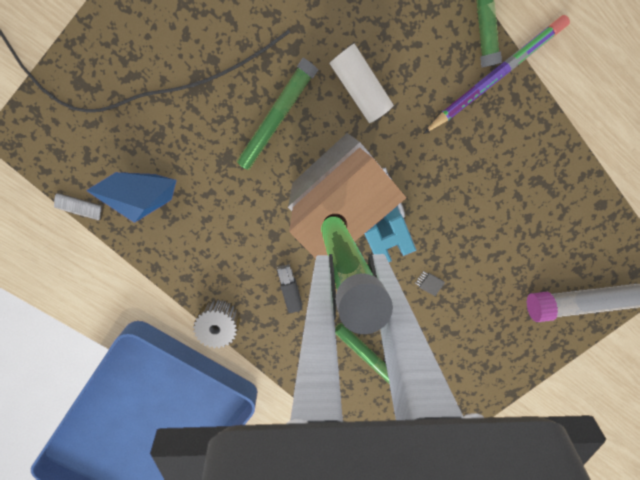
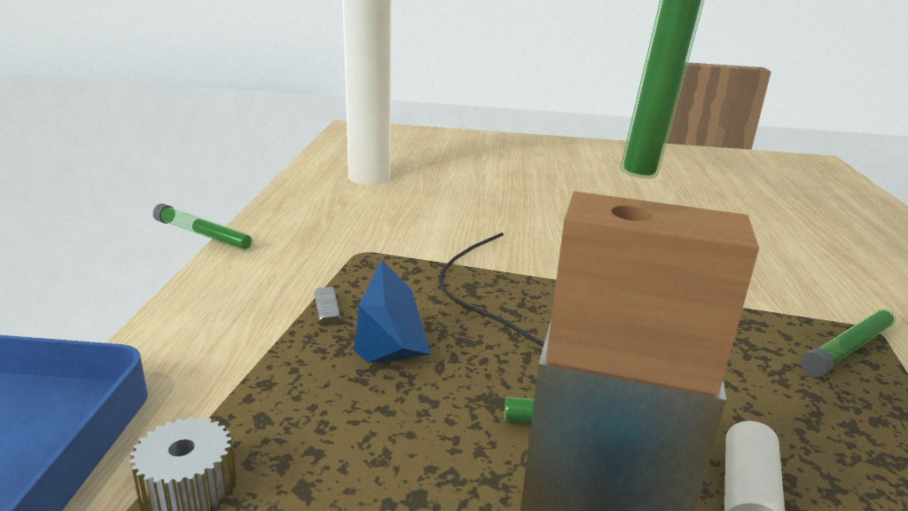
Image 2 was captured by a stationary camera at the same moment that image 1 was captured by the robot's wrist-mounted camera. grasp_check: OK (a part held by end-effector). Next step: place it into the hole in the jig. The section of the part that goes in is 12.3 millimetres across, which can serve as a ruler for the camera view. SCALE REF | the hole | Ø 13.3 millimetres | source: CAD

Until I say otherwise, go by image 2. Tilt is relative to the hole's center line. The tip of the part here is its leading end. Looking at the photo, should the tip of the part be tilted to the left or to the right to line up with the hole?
To the right.
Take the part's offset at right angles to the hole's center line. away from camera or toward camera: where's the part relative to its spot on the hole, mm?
away from camera, 2.9 mm
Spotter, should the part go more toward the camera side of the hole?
Yes
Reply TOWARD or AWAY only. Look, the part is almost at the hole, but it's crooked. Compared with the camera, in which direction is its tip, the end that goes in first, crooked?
TOWARD
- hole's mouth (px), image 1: (335, 225)
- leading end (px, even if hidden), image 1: (333, 228)
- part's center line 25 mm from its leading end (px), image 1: (338, 241)
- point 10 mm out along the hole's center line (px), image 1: (336, 230)
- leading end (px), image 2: (638, 172)
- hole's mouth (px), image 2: (631, 213)
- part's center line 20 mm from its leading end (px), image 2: (654, 111)
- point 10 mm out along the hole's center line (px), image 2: (636, 184)
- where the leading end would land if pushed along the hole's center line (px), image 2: (631, 210)
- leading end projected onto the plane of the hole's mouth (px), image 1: (331, 221)
